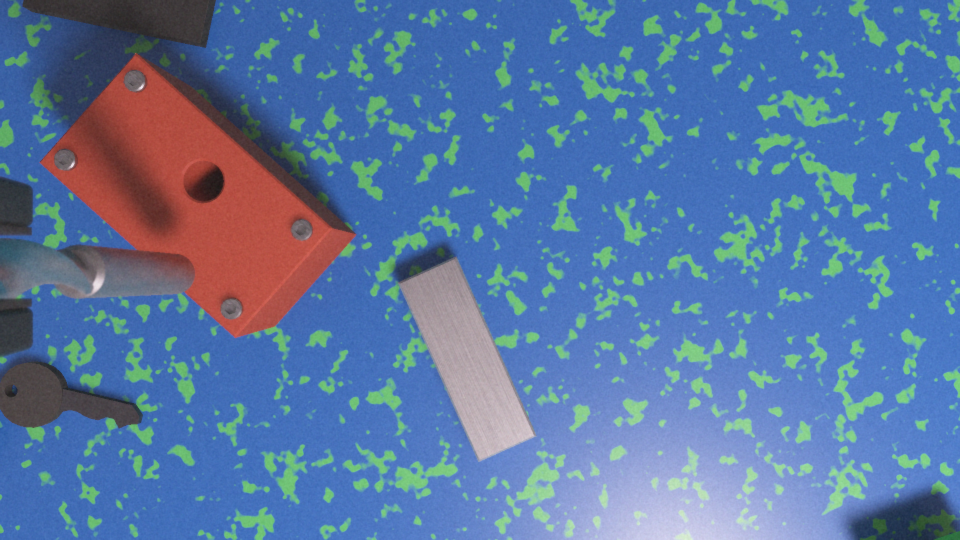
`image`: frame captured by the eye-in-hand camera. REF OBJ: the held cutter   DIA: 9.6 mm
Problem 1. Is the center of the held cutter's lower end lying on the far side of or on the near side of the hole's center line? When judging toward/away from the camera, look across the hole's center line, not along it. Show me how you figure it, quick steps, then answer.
Leading end at [176, 273], hole at [202, 180]
Gap along the axis ≈ 17.9 mm
Pushed straight in, it lands at [204, 273]
Its miss has a component of 14.8 px to the near side
Scale that way ≈ 3.81 px/mm
Offset = 14.8 / 3.81 = 3.9 mm
Final answer: near side
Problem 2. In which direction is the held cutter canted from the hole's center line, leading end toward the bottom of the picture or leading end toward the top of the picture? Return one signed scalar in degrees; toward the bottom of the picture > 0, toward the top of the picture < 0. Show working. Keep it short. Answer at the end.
Leading end at [176, 273]
50 mm back along its center line: [63, 271]
If it were straight, that would be at [54, 276]
The difference has a component of 6.7 px toward the top of the picture
At about 5.86 px/mm, that's 6.7 / 5.86 = 1.1 mm
Its back end leans asin(1.1 / 50) = 1° that way, so its leading end points toward the bottom of the picture
Final answer: 1
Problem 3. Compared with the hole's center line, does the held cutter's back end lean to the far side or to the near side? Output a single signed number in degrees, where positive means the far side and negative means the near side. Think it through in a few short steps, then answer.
Leading end at [176, 273]
50 mm back along its center line: [63, 271]
If it were straight, that would be at [54, 276]
The difference has a component of 7.9 px to the near side
At about 5.83 px/mm, that's 7.9 / 5.83 = 1.4 mm
Its back end leans asin(1.4 / 50) = 2° that way, so its leading end points to the far side
Final answer: -2
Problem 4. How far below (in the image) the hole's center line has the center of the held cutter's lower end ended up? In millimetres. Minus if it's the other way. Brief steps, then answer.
Leading end at [176, 273], hole at [202, 180]
Gap along the axis ≈ 17.9 mm
Pushed straight in, it lands at [204, 273]
Its miss has a component of 91.3 px toward the bottom of the picture
Scale that way ≈ 3.82 px/mm
Offset = 91.3 / 3.82 = 23.9 mm
Final answer: 23.9
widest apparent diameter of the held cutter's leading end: 32 px
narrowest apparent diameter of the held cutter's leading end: 32 px
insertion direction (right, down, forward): [0.01, 0.00, 1.00]
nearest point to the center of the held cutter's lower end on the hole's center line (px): [174, 172]
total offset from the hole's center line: 24.2 mm
